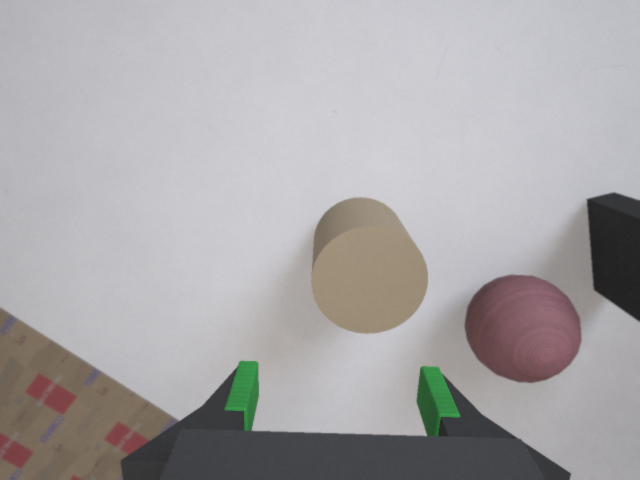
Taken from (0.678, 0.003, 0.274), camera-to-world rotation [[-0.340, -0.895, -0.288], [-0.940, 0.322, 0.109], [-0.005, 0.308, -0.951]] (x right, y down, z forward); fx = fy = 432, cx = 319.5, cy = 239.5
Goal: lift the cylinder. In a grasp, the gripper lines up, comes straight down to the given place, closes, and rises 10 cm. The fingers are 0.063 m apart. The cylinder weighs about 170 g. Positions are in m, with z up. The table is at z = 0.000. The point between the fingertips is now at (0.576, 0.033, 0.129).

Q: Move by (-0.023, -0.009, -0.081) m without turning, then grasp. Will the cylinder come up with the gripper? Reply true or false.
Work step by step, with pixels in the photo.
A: Open fingertips: (307, 321) and (414, 324)
Their height above the table: 0.048 m
Way in: clear.
The fingers overlap it by 0.019 m from their tips.
They only catch its edge, so the first finger pushes it aside.
Answer: false

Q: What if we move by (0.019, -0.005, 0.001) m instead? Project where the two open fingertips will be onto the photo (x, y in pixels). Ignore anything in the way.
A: (251, 338) and (417, 343)

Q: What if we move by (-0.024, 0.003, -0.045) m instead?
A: (283, 365) and (407, 369)

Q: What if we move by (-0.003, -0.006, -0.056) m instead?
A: (286, 313) and (407, 317)
